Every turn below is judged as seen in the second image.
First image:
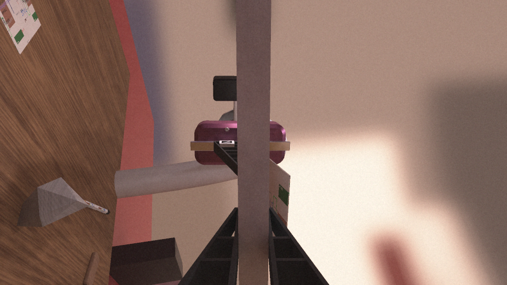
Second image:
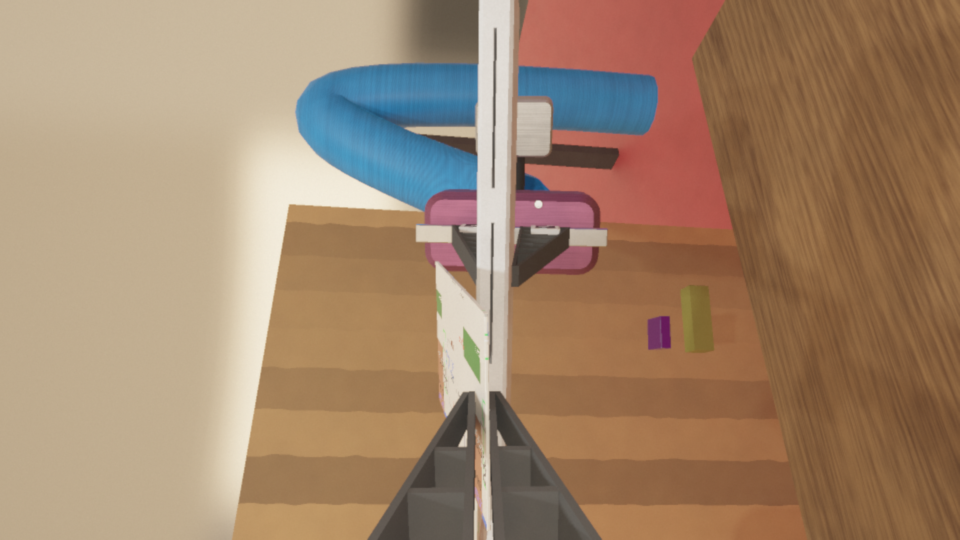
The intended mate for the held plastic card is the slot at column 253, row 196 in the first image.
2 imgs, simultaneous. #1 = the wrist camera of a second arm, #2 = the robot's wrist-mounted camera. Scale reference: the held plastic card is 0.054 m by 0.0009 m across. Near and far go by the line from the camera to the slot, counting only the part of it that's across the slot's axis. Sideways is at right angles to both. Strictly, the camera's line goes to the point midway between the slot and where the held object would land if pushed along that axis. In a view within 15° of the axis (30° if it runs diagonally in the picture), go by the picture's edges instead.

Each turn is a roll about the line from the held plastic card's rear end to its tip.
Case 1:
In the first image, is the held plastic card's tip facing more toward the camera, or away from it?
Toward
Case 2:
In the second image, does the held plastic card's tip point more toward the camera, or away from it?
Away
